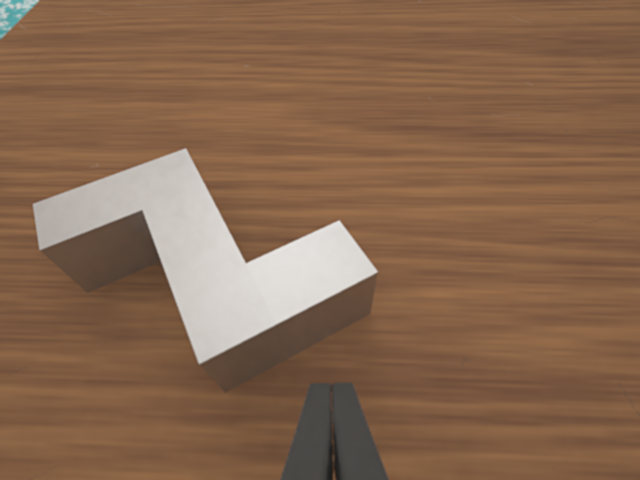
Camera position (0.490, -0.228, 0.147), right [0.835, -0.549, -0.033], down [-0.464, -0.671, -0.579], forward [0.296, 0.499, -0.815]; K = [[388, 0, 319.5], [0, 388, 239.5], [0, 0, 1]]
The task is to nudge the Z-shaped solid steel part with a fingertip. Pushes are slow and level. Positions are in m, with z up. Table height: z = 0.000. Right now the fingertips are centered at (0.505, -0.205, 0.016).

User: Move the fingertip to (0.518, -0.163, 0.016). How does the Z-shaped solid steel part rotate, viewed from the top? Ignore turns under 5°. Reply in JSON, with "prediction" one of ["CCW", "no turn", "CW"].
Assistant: {"prediction": "CCW"}
